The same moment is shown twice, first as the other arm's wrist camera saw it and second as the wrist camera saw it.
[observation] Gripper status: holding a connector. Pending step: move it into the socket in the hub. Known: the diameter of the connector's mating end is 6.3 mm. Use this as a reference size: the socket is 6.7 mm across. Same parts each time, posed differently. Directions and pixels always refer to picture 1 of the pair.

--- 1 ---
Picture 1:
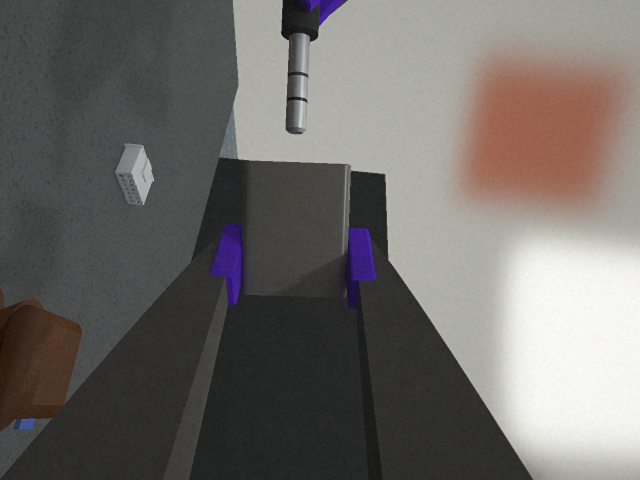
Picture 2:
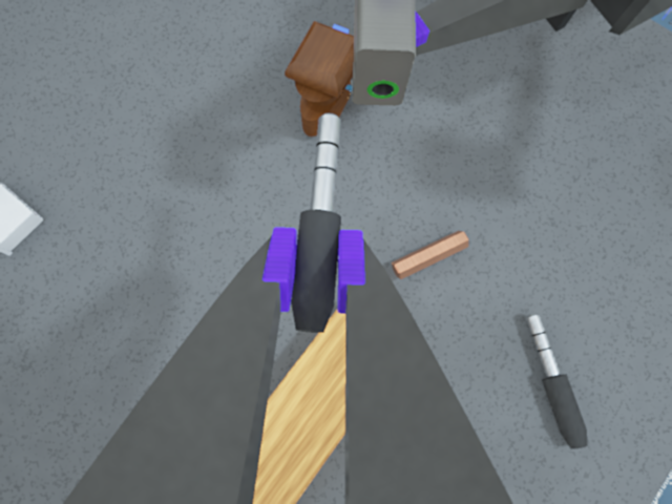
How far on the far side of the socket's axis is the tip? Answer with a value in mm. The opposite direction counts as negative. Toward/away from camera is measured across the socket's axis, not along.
15.3
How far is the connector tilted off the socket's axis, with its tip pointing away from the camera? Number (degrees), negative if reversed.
-3
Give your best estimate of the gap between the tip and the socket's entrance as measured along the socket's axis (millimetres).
11.7

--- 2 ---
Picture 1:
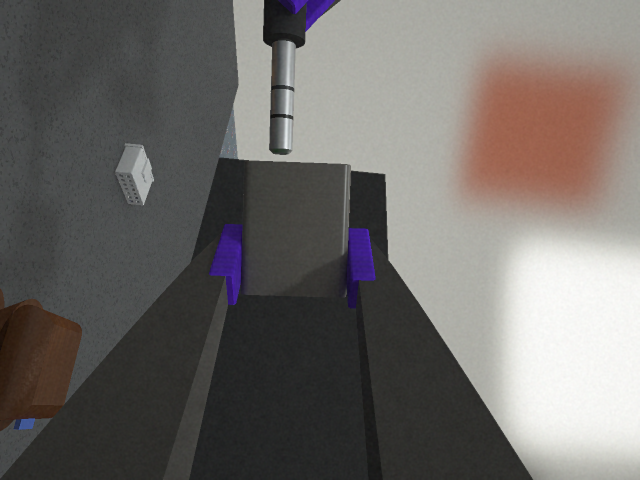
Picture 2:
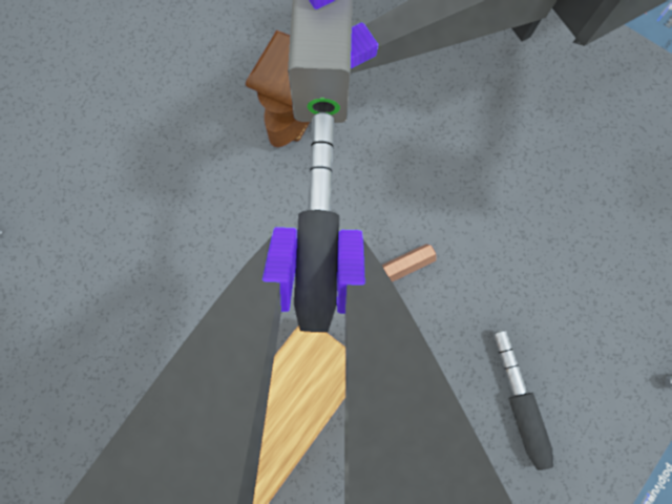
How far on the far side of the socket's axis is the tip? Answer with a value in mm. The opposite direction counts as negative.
0.0
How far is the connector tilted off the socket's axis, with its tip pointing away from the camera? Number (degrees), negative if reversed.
0
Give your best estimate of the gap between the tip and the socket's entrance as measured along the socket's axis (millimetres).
3.0

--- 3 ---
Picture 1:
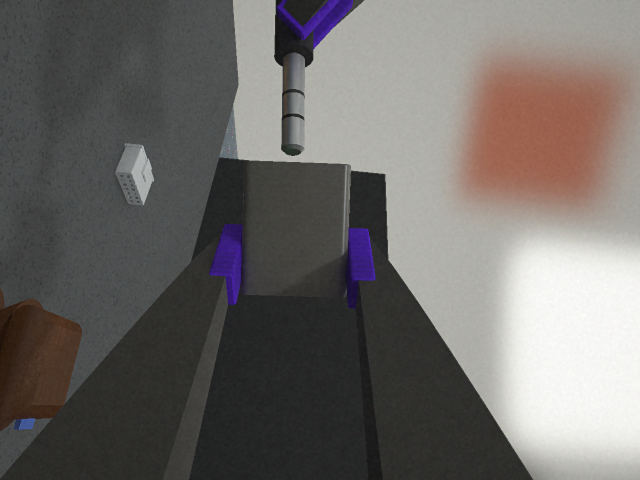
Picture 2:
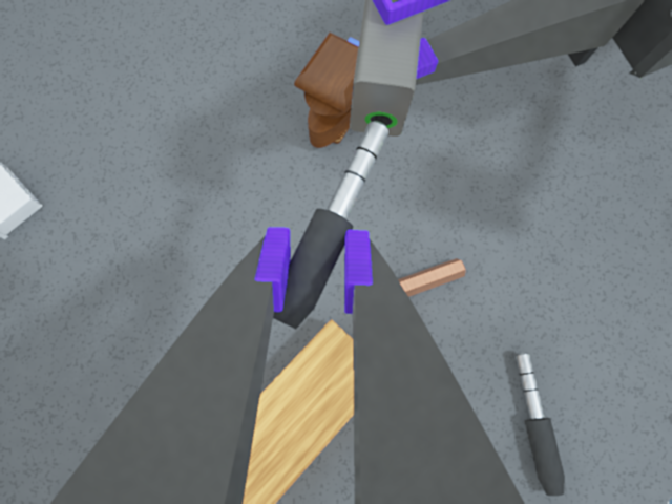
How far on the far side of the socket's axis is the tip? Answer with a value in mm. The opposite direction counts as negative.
0.1
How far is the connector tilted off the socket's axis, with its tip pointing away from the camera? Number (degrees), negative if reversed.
-18
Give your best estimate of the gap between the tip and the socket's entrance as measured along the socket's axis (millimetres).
3.5

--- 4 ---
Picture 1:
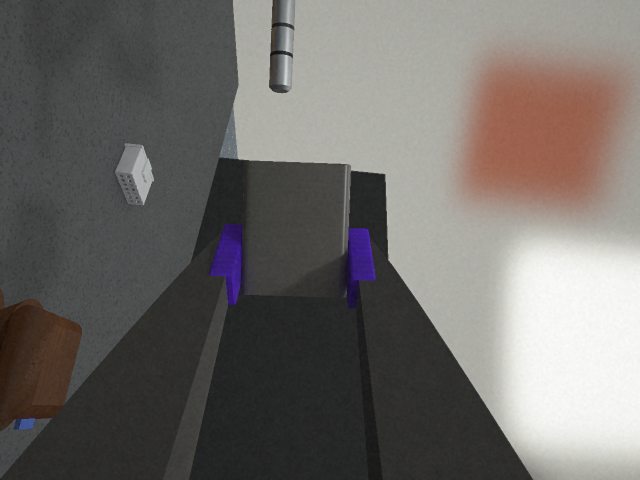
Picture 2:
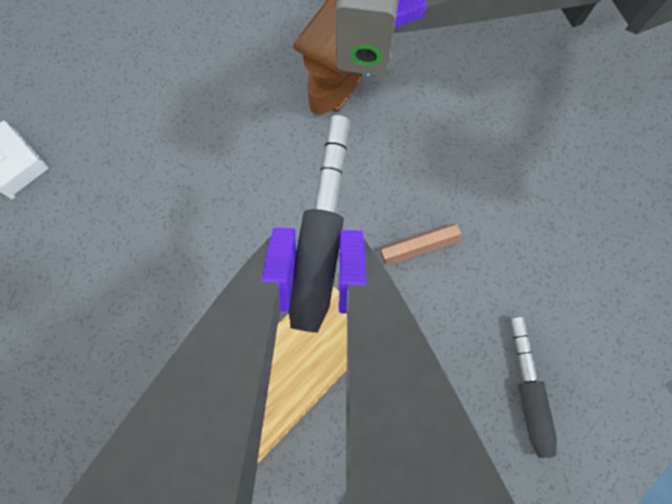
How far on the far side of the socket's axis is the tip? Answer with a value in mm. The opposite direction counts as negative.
4.5
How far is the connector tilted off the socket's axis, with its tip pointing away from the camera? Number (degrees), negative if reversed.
0
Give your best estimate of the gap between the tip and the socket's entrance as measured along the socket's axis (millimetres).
21.0

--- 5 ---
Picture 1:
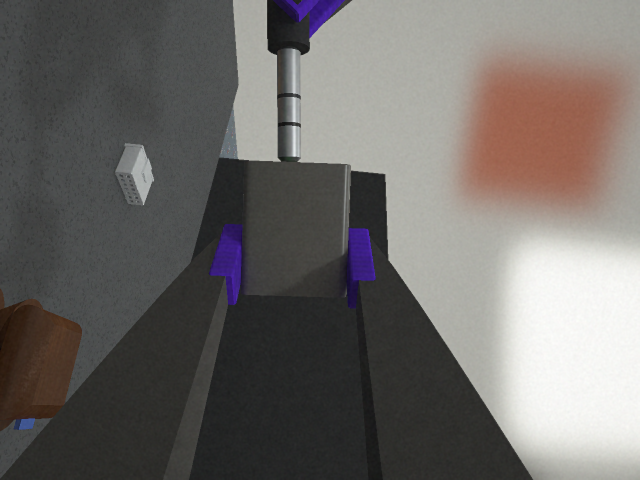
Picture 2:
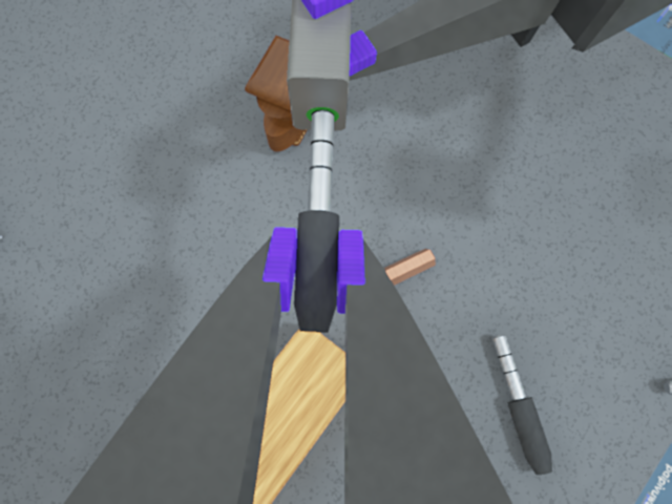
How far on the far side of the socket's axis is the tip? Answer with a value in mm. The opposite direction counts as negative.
-0.4
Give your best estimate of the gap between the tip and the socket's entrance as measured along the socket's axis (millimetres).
0.9

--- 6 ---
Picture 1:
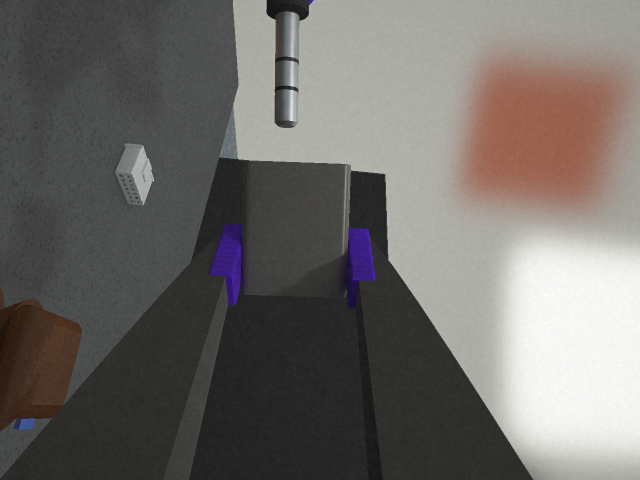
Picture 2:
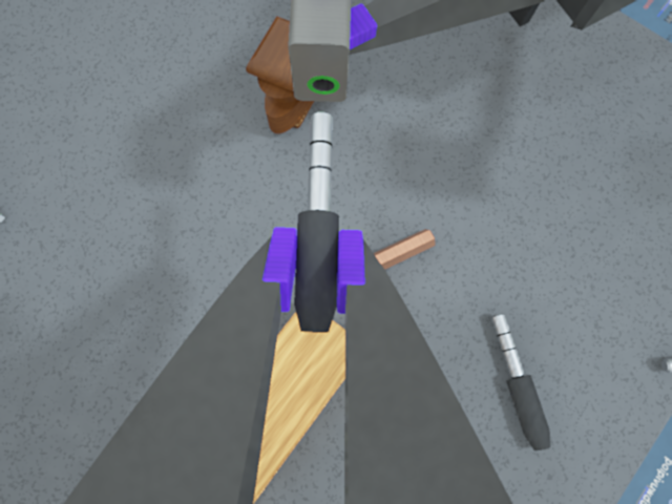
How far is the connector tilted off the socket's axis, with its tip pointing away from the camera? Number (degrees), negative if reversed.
0
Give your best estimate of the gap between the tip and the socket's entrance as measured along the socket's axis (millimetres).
10.3
